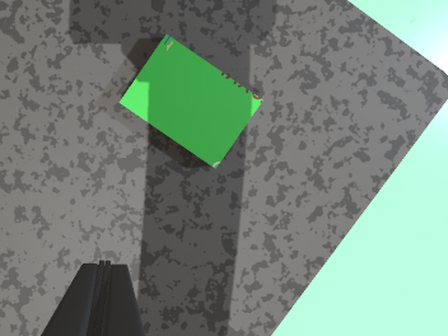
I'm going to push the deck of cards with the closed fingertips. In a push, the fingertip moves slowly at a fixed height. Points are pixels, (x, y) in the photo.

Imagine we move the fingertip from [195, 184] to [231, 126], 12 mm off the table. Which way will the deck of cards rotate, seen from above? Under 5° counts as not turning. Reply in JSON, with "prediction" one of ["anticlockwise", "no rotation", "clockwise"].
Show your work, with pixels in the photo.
In the photo, it goes mostly up.
The center of mass is at [189, 101].
The push's line passes right of the center of mass.
Pushing up, right of the center of mass, turns it counterclockwise.
Answer: {"prediction": "anticlockwise"}
